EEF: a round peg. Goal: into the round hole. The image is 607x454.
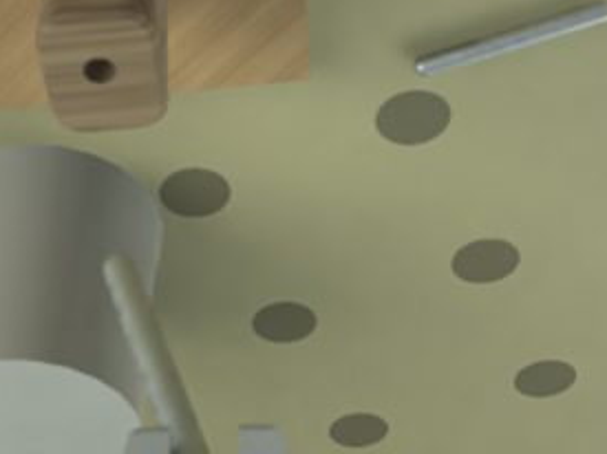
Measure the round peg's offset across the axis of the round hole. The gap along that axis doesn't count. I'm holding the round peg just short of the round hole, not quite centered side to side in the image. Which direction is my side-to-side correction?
Leftward.
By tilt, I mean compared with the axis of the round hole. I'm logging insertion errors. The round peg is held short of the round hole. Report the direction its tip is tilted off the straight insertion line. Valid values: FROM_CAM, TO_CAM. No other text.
FROM_CAM
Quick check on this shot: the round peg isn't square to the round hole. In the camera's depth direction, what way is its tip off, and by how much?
Away from the camera, 2°
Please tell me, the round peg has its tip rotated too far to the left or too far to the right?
Too far to the left.
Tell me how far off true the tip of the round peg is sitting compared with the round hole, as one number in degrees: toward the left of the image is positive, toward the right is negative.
18°
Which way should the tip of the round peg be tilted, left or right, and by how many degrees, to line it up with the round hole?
Right, 18 degrees
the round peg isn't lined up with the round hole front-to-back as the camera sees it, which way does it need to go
back, away from the camera
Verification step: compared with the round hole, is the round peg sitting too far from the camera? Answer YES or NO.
NO
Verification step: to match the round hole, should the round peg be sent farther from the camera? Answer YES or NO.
YES
